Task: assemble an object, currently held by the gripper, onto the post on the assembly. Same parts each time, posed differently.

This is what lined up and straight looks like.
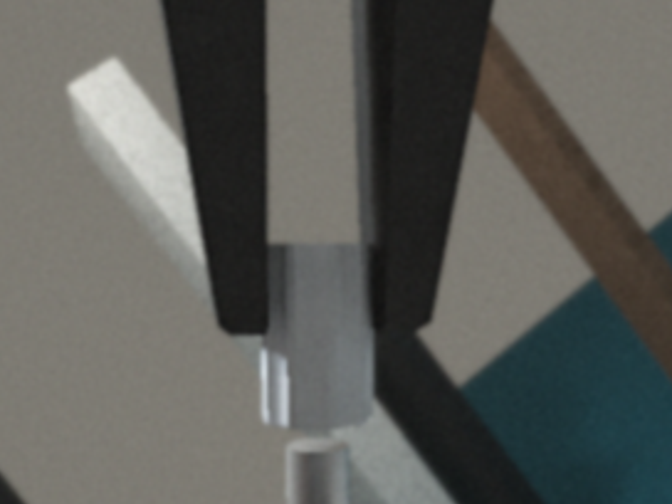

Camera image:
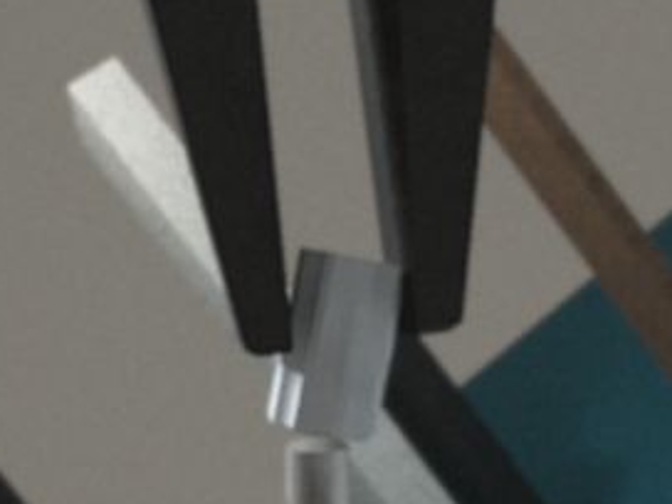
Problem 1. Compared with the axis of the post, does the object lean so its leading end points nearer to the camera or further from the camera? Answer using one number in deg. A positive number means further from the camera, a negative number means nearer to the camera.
-2
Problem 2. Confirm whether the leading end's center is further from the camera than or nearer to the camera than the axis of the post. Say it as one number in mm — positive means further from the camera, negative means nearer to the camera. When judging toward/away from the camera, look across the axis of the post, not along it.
2
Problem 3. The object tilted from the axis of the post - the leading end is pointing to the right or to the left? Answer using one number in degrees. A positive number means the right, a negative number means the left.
-12

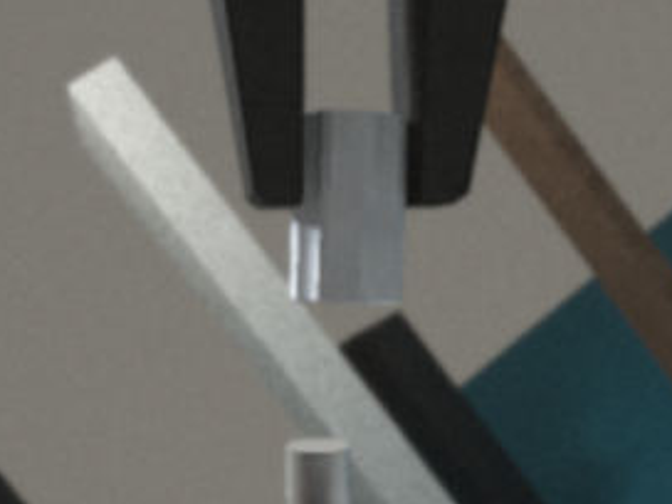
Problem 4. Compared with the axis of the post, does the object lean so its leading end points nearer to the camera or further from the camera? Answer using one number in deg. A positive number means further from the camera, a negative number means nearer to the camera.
0
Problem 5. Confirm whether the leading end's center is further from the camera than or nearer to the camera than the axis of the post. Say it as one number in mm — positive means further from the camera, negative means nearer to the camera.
1
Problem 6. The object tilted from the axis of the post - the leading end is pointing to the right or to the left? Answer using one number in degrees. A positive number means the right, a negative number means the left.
-2

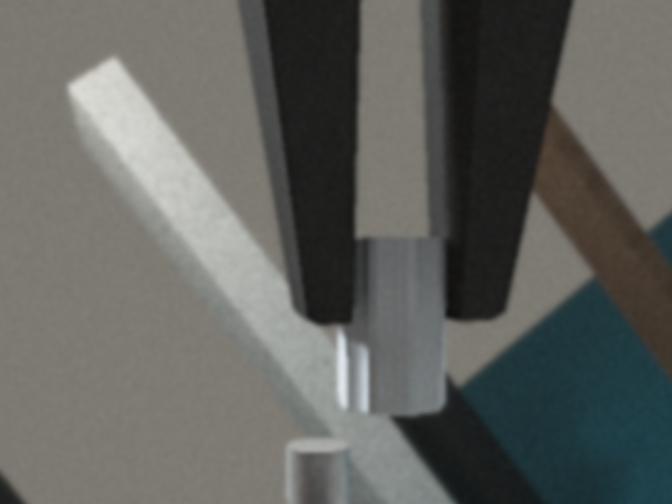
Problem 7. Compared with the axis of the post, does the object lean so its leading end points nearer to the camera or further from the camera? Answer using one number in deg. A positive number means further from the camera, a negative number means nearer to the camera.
0
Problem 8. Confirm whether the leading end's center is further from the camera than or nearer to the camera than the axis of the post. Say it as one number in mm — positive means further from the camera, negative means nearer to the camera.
6
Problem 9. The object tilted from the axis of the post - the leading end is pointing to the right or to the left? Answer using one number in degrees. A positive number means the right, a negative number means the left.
0

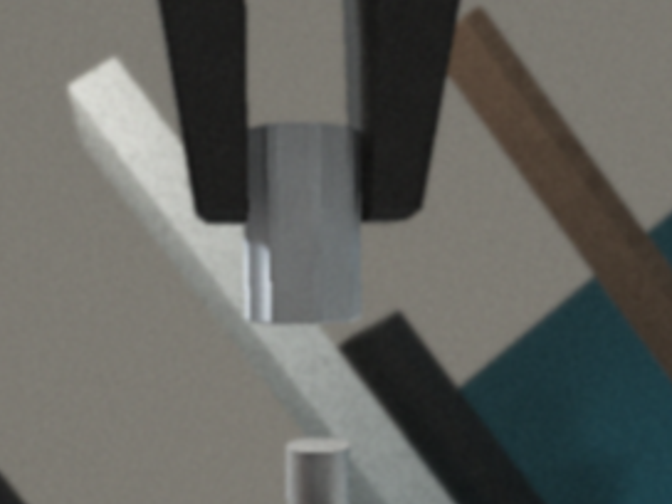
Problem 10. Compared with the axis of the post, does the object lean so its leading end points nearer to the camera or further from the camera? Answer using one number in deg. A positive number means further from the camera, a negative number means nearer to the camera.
0
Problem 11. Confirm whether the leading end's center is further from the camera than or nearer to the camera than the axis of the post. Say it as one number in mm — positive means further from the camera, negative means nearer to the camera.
-4
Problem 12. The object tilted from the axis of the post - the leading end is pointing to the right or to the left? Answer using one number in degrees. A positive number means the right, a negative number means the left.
0

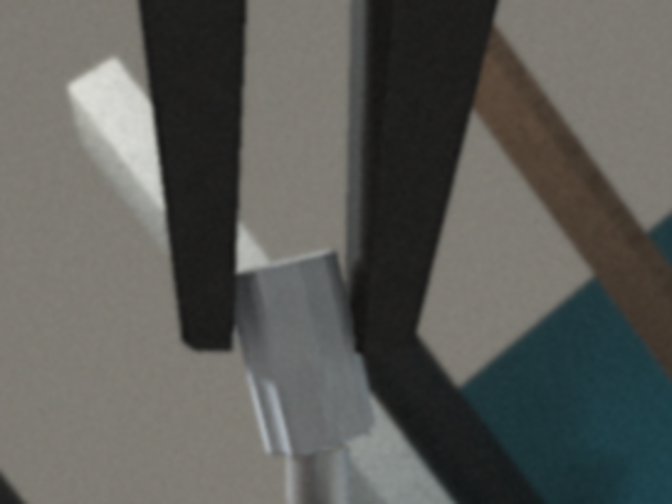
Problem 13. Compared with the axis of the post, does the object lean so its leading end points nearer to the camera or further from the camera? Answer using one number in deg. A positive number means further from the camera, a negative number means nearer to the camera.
2
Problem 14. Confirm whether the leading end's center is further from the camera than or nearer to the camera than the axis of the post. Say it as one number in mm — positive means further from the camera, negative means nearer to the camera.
-3
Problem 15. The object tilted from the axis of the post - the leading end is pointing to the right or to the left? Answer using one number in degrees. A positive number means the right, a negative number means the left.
13

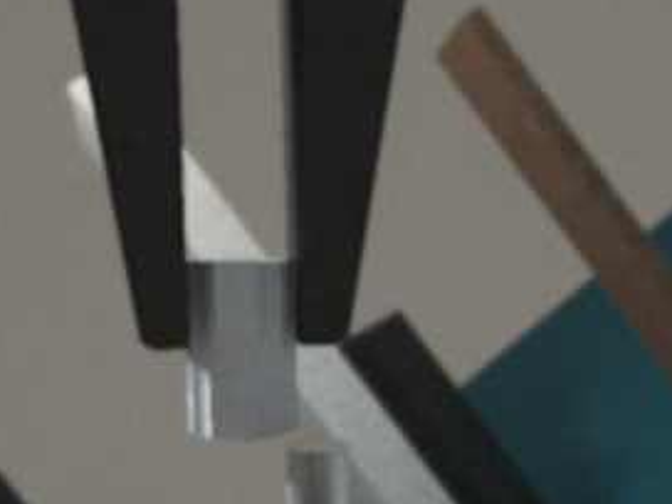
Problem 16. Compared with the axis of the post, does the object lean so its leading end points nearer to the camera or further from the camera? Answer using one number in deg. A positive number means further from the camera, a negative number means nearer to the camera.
0
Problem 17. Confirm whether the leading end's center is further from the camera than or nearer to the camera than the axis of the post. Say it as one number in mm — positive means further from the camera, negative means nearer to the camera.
4
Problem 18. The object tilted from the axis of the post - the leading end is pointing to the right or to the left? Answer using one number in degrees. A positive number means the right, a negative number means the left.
0

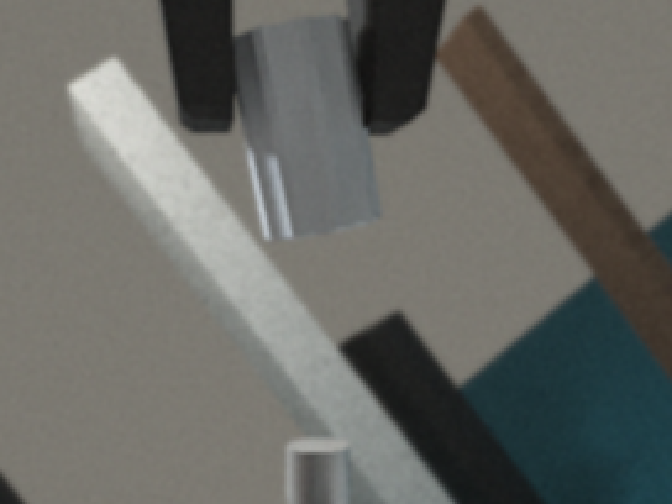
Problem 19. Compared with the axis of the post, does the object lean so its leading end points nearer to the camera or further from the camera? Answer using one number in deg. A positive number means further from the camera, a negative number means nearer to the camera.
7
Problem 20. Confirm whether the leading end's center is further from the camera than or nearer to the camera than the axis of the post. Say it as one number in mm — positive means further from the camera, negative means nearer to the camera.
-5
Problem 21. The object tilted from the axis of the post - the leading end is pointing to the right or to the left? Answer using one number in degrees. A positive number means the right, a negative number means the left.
10
